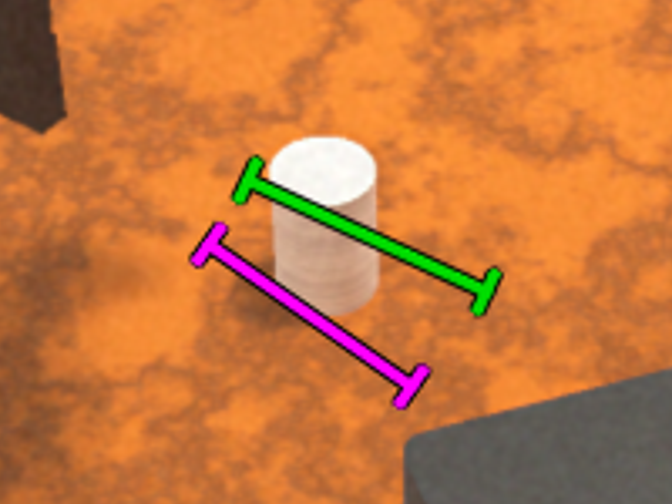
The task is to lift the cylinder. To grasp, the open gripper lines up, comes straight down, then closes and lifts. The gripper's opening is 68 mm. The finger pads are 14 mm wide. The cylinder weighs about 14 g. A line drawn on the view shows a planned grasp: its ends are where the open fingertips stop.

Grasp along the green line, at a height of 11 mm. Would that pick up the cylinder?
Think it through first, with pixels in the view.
Open fingertips: (248, 180) and (486, 291)
Way in: clear.
The fingers overlap it by 23 mm from their tips.
Width at the pads: 22 mm
Once gripped, the pads press on it about 10° from head-on.
Weight: about 14 g
Center of mass: (324, 227), 8 mm horizontally from the middle of where it's gripped
The pads can hold that.
Answer: Yes
